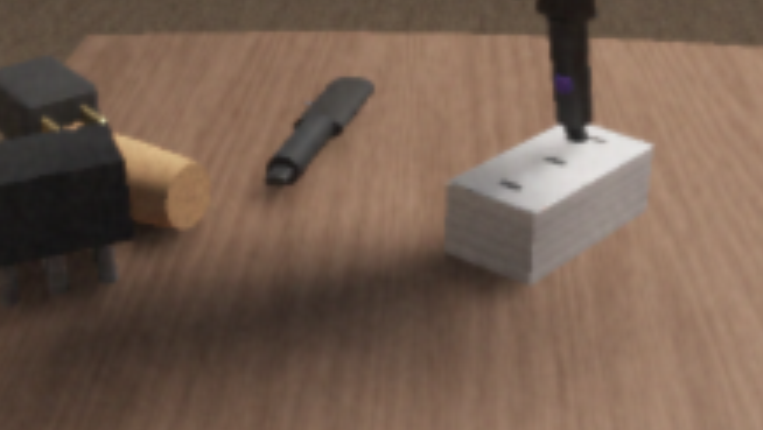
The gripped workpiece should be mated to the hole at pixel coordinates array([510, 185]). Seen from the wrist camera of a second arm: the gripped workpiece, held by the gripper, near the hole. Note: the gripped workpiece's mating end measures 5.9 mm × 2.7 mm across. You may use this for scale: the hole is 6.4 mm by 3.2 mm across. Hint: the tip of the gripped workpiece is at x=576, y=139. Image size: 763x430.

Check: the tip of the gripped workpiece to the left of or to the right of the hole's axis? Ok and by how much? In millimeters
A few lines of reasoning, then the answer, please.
Tip at x=576, y=139, hole at x=510, y=185
Gap along the axis ≈ 2.0 mm
Pushed straight in, it lands at x=575, y=147
Its miss has a component of 62.6 px right
Scale that way ≈ 4.14 px/mm
Offset = 62.6 / 4.14 = 15.1 mm
Final answer: Right, 15.1 mm
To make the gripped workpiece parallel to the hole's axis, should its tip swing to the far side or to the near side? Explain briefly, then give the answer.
If it were straight, the gripped workpiece would be seen about 67° from end-on
It's seen about 54° from end-on
Its back end leans 67 - 54 = 13° to the near side, so its tip points to the far side
Final answer: Near side
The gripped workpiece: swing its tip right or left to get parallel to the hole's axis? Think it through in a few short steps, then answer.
Tip at x=576, y=139
30 mm back along its center line: x=568, y=38
If it were straight, that would be at x=584, y=26
The difference has a component of 16.1 px left
At about 4.22 px/mm, that's 16.1 / 4.22 = 3.8 mm
Its back end leans asin(3.8 / 30) = 7° that way, so its tip points right
Final answer: Left
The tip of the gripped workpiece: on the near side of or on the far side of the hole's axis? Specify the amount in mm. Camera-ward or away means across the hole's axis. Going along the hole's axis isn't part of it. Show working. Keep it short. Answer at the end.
Tip at x=576, y=139, hole at x=510, y=185
Gap along the axis ≈ 2.0 mm
Pushed straight in, it lands at x=575, y=147
Its miss has a component of 42.1 px to the far side
Scale that way ≈ 1.68 px/mm
Offset = 42.1 / 1.68 = 25.1 mm
Final answer: Far side, 25.1 mm
